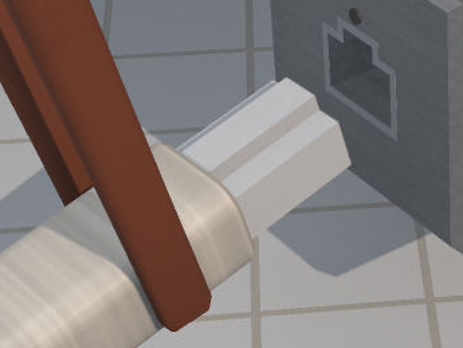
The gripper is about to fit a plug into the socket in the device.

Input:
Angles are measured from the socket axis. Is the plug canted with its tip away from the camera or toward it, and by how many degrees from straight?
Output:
Tip toward the camera, 6°
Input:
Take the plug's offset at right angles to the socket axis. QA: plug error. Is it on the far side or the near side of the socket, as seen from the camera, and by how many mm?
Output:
Near side, 4 mm
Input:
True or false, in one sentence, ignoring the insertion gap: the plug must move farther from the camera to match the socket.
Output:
True, it must move farther from the camera.
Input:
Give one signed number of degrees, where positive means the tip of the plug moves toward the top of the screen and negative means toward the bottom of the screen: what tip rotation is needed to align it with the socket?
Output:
-13
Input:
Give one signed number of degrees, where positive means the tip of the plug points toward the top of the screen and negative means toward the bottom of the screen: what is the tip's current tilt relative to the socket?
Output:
13
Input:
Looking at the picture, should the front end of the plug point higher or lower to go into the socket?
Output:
lower
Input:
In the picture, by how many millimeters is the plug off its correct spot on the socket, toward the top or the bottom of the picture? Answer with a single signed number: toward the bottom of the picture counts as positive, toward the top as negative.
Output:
+2 mm
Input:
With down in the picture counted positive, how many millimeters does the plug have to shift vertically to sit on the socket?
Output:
-2 mm
